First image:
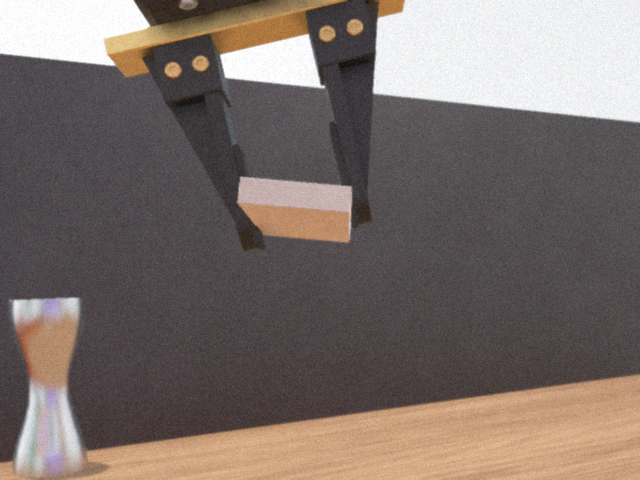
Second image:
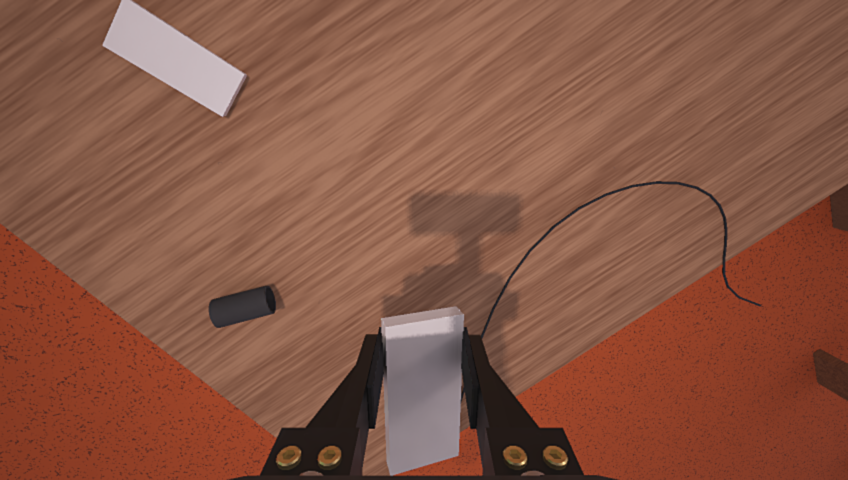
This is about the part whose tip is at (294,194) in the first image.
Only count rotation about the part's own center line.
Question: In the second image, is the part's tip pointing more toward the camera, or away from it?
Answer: Away
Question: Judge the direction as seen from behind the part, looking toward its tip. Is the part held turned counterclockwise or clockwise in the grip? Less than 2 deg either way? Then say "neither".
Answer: Counterclockwise
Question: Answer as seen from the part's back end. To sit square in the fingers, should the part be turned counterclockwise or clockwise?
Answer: Clockwise
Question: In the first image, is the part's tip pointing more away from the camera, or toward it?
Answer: Toward
